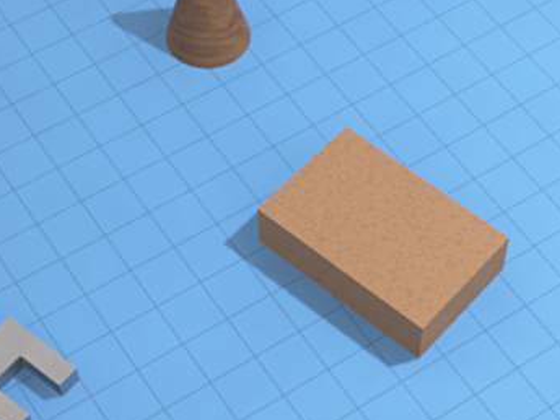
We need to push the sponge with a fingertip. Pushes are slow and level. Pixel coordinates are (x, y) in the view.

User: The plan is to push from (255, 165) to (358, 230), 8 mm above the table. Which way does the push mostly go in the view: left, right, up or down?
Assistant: right

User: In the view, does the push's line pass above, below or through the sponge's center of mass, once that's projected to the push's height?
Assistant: Through it

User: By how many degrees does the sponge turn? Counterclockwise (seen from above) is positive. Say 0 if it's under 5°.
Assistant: 0
